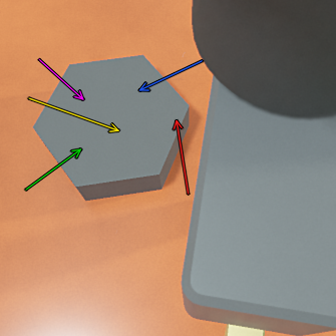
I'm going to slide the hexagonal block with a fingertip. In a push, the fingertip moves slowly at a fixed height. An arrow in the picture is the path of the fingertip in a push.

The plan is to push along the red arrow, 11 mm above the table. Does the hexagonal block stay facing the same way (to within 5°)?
No
